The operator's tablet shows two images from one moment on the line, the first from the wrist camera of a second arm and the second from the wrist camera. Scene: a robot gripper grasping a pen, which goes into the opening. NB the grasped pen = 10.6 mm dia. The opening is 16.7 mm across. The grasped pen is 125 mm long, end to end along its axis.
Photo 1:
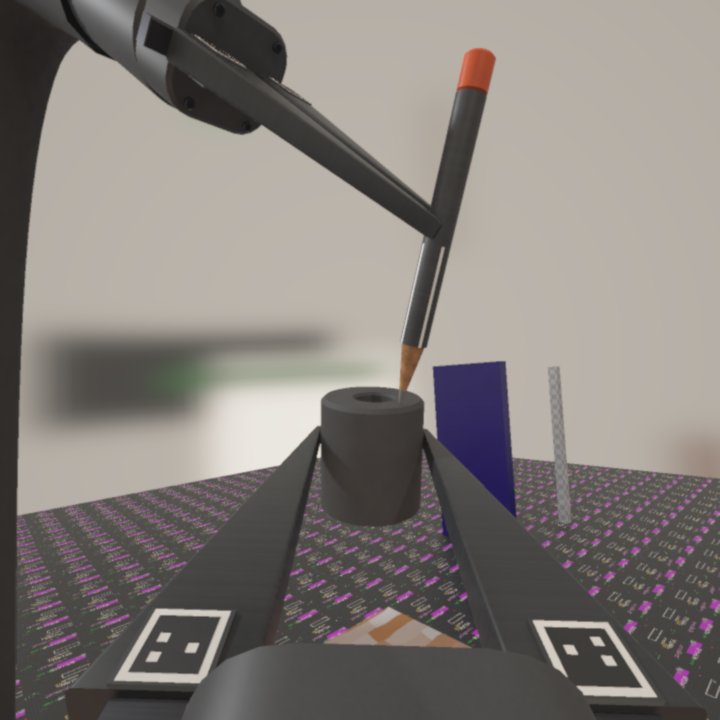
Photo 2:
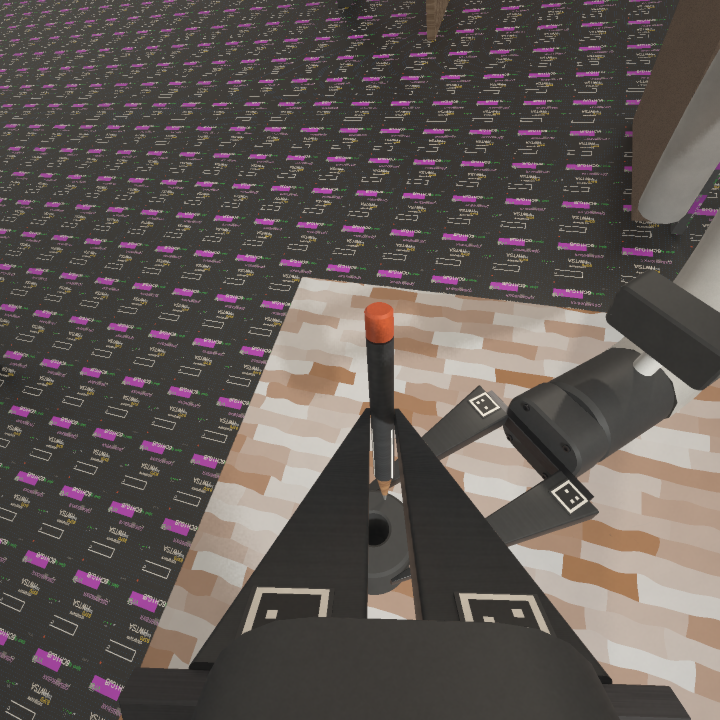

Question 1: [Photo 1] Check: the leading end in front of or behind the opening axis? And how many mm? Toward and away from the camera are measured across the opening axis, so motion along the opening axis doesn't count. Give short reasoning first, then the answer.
Photo 1: leading end at (399,404), opening at (374,396)
Photo 2: leading end at (384,499), opening at (373,528)
Let g be the gap along the axis, d the offset away from photo 1's camera, and s the offset to the right in photo 1
s ≈ 10.6 mm
In photo 1 it looks -2.6 mm out along the axis: 0.97 g + 0.23 d - 0.01 s = -2.6
In photo 2 it looks 7.1 mm across the axis (right is positive): -0.91 d - 0.42 s = 7.1
Solving: g = 0.4 mm, d = -12.7 mm
Answer: in front, 12.7 mm

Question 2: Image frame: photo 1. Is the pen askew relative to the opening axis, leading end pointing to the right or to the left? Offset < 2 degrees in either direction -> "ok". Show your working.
Leading end at (399,404)
50 mm back along its center line: (428,279)
If it were straight, that would be at (403,277)
The difference has a component of 24.3 px to the right
At about 2.66 px/mm, that's 24.3 / 2.66 = 9.1 mm
Its back end leans asin(9.1 / 50) = 10° that way, so its leading end points to the left
Answer: left

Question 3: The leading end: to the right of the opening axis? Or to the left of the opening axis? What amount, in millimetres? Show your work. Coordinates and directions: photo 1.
Leading end at (399,404), opening at (374,396)
Gap along the axis ≈ 0.5 mm
Pushed straight in, it lands at (399,405)
Its miss has a component of 25.5 px to the right
Scale that way ≈ 2.41 px/mm
Offset = 25.5 / 2.41 = 10.6 mm
Answer: right, 10.6 mm

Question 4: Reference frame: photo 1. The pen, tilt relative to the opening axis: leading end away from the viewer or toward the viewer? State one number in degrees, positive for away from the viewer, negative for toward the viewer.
4

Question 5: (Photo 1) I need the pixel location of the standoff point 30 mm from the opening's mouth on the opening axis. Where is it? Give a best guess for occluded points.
(375,327)

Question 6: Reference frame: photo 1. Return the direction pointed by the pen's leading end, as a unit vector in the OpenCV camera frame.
[-0.19, 0.95, 0.23]

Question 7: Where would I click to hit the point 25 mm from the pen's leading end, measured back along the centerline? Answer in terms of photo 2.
(384,472)

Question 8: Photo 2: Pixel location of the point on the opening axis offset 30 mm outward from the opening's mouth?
(372,508)

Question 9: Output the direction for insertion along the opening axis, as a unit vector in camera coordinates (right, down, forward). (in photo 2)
[0.04, 0.61, 0.79]

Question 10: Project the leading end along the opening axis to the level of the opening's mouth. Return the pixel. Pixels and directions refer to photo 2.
(384,499)

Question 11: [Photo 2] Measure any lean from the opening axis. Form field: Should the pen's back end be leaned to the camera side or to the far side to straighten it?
The back end should be leaned 11° to the camera side.

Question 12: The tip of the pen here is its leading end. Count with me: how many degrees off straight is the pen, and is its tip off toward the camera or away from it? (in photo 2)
11 degrees, toward the camera.
